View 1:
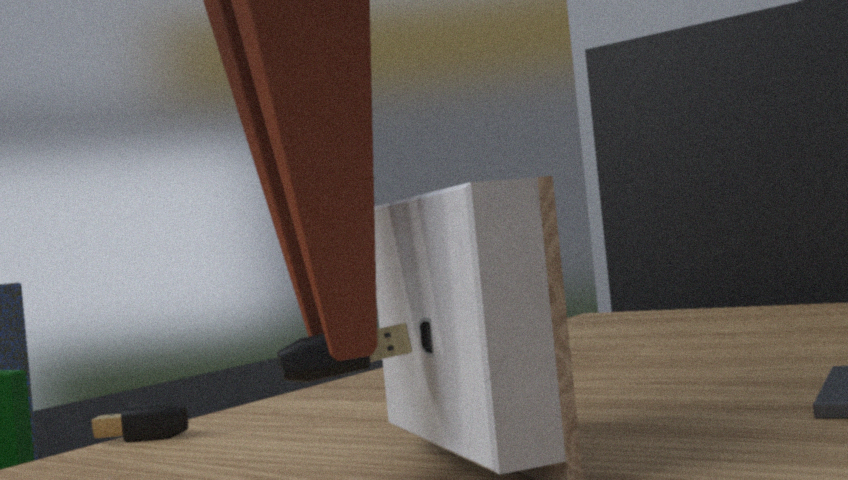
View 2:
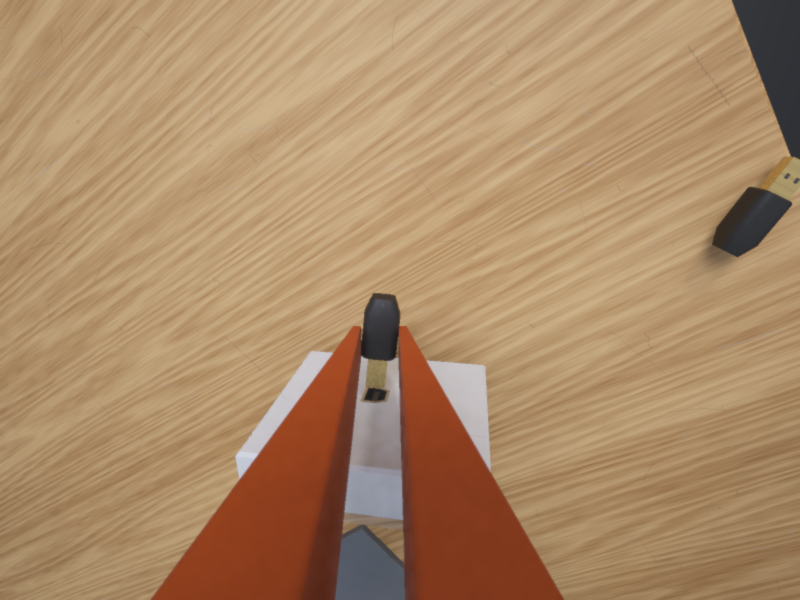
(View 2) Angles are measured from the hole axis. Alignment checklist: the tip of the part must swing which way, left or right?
right
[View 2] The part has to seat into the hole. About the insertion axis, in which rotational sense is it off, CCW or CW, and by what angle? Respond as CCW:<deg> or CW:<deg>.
CCW:10.0
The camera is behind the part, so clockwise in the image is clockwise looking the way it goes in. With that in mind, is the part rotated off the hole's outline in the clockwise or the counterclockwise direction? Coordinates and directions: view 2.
It's rotated off in the counterclockwise direction.
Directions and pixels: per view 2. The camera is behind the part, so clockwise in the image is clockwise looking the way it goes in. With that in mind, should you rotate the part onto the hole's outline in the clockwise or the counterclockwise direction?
Rotate it in the clockwise direction.
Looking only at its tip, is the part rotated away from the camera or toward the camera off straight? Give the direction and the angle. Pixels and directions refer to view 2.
Toward the camera, 3.6°
